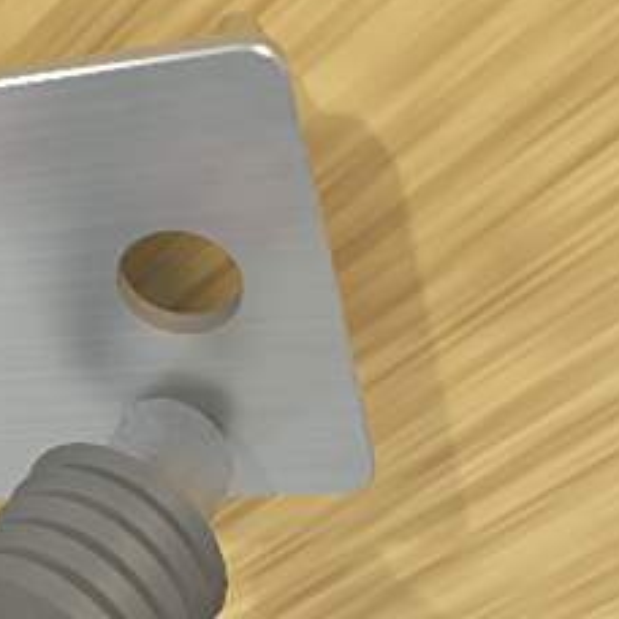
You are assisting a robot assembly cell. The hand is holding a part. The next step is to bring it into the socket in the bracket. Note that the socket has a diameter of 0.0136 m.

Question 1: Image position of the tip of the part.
(179, 446)
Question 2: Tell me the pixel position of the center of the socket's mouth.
(179, 283)
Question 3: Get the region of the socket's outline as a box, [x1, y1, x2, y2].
[116, 230, 243, 334]
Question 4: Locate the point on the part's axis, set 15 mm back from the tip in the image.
(123, 536)
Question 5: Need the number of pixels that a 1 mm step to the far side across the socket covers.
7.5
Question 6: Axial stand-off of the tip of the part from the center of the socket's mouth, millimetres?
2 mm
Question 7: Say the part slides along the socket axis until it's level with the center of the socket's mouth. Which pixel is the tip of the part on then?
(180, 433)
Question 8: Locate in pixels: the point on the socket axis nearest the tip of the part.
(177, 295)
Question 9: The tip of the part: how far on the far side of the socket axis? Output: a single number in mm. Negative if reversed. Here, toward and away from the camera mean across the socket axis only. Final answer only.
21
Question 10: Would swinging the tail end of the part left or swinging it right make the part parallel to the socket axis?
Right
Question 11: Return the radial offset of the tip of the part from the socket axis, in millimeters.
21
